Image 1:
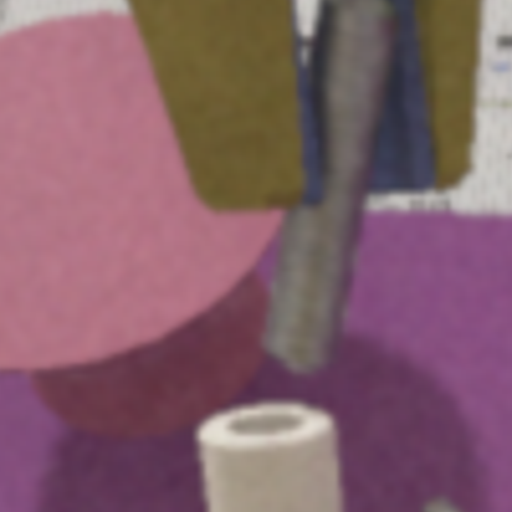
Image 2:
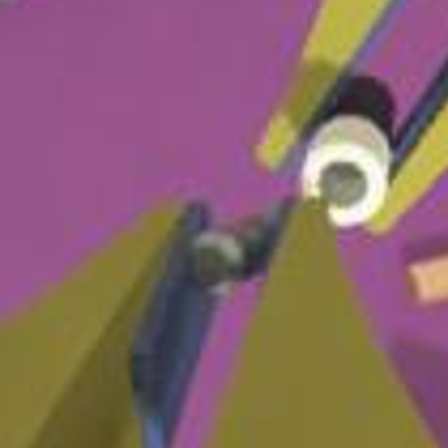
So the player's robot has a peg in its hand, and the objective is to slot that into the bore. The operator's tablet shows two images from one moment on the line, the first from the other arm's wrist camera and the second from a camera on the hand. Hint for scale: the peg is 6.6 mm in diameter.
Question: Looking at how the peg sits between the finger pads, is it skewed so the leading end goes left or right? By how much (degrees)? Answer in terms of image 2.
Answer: right, 11°

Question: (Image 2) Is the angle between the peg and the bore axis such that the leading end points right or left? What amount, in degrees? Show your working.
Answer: Leading end at [300, 221]
30 mm back along its center line: [211, 265]
If it were straight, that would be at [268, 315]
The difference has a component of 69.4 px left
At about 9.81 px/mm, that's 69.4 / 9.81 = 7.1 mm
Its tail end leans asin(7.1 / 30) = 14° that way, so its leading end points right
Answer: right, 14°

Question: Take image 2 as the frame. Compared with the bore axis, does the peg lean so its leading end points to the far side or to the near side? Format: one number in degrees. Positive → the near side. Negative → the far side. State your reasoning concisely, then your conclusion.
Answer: Leading end at [300, 221]
30 mm back along its center line: [211, 265]
If it were straight, that would be at [268, 315]
The difference has a component of 29.1 px to the near side
At about 8.9 px/mm, that's 29.1 / 8.9 = 3.3 mm
Its tail end leans asin(3.3 / 30) = 6° that way, so its leading end points to the far side
Answer: -6

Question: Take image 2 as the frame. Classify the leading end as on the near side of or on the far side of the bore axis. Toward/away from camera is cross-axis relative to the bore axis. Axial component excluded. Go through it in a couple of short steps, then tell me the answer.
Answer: Image 2: leading end at [300, 221], bore at [342, 184]
Image 1: leading end at [299, 363], bore at [266, 423]
Let g be the gap along the axis, d the offset away from image 2's camera, and s the offset to the right in image 2
s ≈ -3.8 mm
In image 2 it looks 5.9 mm out along the axis: 0.31 g + 0.95 d + 0.04 s = 5.9
In image 1 it looks 4.9 mm out along the axis: 0.96 g + 0.27 d - 0.02 s = 4.9
Solving: g = 3.6 mm, d = 5.2 mm
Answer: far side
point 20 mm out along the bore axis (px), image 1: [239, 177]
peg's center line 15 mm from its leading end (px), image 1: [328, 191]
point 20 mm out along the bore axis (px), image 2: [329, 237]
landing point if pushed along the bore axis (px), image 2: [303, 212]
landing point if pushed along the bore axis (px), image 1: [303, 403]

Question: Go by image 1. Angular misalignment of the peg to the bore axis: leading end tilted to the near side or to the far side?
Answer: far side

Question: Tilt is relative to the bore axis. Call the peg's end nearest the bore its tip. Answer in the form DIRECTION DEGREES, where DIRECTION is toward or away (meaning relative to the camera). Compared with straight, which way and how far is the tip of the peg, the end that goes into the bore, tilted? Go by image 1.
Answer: away 5
